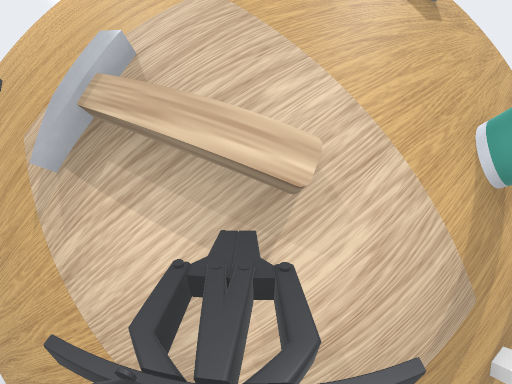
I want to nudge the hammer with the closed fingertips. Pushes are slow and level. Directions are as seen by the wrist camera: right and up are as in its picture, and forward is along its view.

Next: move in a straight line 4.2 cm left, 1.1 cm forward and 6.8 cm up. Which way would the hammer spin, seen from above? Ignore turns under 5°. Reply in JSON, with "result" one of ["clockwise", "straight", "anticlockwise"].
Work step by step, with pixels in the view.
The push goes from (238, 240) to (172, 123).
In the view, it goes mostly up.
The center of mass is at (90, 88). Projected to the push's height, it's at (95, 92).
The push's line passes right of the center of mass.
Pushing up, right of the center of mass, turns it counterclockwise.
Answer: {"result": "anticlockwise"}
